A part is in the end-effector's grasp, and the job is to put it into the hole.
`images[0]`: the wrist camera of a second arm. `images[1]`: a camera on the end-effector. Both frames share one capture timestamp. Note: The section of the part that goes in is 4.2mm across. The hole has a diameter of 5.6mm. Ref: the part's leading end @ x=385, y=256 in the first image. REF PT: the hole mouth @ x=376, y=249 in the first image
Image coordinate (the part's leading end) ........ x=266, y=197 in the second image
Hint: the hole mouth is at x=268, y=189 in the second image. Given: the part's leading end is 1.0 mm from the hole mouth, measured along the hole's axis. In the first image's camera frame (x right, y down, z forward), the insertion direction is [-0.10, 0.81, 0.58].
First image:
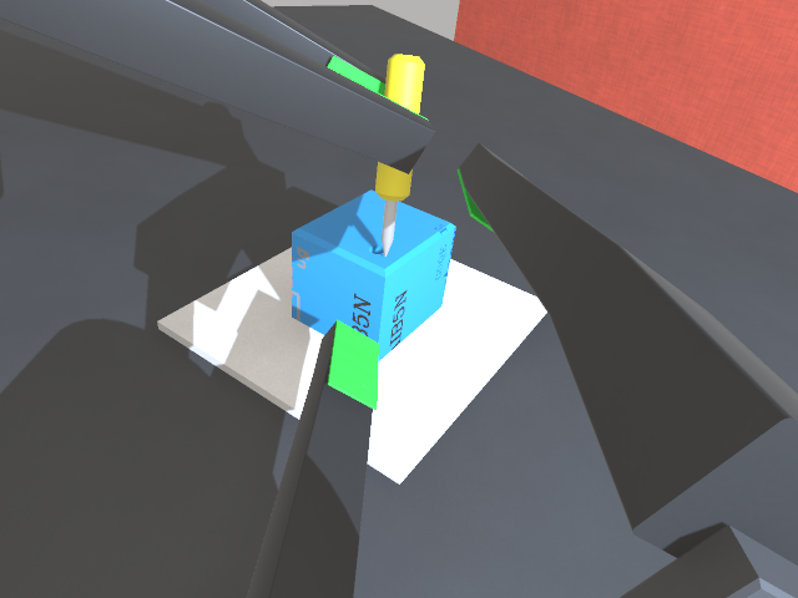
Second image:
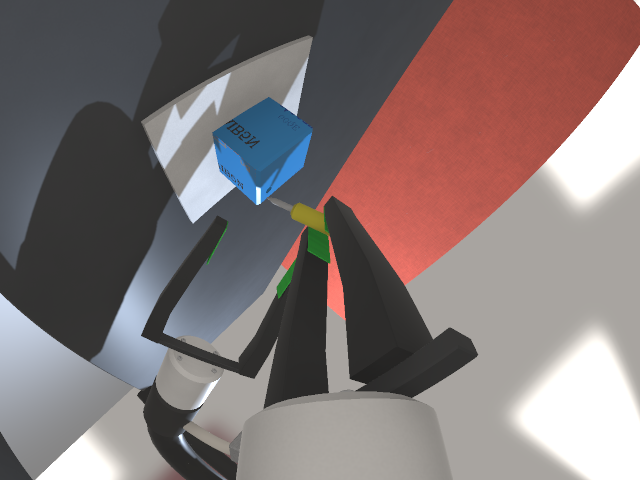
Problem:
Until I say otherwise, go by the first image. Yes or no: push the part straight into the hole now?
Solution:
No. Swing the part's rear end 16 degrees toward the camera, pivoting on its tip. Shift the part 3.3 mm left and 5.5 mm away from the camera. Then slide it straight in.
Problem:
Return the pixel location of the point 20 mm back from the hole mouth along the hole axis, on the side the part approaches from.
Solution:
x=381, y=200
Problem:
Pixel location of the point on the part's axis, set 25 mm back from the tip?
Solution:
x=393, y=185
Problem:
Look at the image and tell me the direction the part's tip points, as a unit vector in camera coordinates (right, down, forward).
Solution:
[-0.11, 0.94, 0.34]
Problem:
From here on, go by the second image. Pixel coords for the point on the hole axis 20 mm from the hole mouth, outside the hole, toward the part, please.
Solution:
x=290, y=208
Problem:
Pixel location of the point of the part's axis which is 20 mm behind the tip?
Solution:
x=292, y=209
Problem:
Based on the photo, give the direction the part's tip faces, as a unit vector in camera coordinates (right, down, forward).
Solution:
[-0.90, -0.42, 0.13]
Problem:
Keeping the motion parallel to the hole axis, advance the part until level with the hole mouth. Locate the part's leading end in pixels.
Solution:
x=265, y=196
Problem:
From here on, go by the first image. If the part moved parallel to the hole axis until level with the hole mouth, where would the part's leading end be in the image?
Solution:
x=385, y=259
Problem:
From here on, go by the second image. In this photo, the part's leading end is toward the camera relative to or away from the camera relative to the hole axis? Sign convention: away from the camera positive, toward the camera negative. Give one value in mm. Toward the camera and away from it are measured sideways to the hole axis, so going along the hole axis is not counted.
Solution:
4.2
